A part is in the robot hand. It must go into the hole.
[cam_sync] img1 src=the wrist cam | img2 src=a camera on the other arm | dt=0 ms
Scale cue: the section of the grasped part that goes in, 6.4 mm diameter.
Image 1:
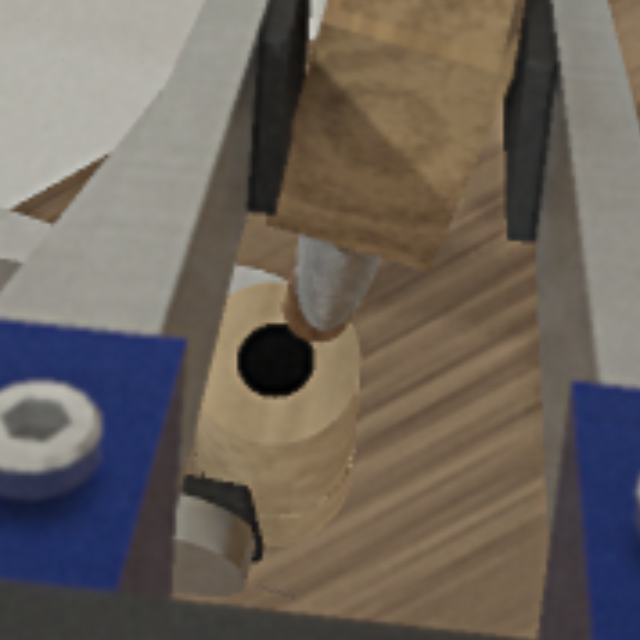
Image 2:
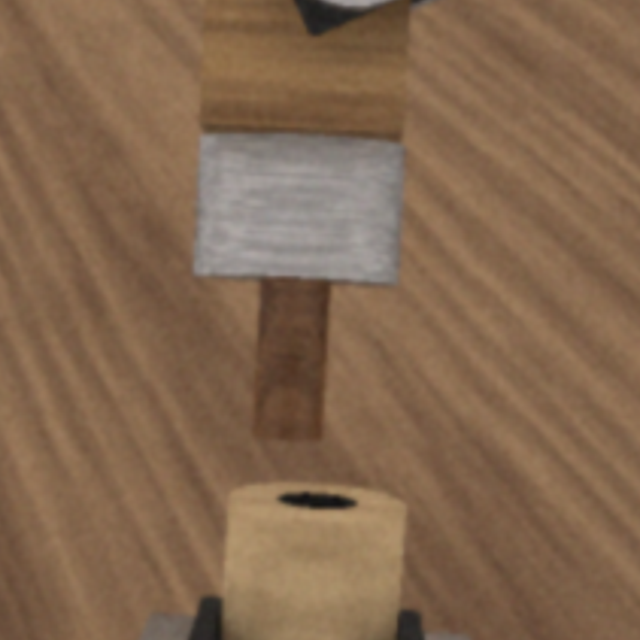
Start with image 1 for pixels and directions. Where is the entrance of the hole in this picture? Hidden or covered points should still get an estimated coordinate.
(275, 360)

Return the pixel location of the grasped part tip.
(316, 310)

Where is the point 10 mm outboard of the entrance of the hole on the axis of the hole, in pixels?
(276, 306)

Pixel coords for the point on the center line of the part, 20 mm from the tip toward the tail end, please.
(355, 197)

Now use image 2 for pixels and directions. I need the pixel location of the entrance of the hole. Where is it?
(317, 500)

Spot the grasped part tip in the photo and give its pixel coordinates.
(287, 439)

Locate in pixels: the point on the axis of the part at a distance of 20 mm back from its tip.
(298, 218)

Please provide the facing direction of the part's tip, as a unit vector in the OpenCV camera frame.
[-0.05, 1.00, 0.03]

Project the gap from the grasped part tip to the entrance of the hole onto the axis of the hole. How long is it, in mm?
4.8 mm

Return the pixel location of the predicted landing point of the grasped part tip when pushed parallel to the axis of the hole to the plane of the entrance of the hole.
(284, 491)

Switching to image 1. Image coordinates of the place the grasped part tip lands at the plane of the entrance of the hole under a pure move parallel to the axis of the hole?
(315, 336)

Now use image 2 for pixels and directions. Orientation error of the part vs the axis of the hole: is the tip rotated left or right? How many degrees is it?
1° right

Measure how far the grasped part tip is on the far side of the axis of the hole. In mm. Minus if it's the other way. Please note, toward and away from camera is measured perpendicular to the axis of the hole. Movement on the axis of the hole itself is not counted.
3.1

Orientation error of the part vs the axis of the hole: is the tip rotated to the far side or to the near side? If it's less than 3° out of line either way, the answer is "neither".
near side

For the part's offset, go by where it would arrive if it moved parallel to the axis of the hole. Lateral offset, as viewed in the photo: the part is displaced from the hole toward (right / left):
Left

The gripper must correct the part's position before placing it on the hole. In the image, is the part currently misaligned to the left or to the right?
To the left
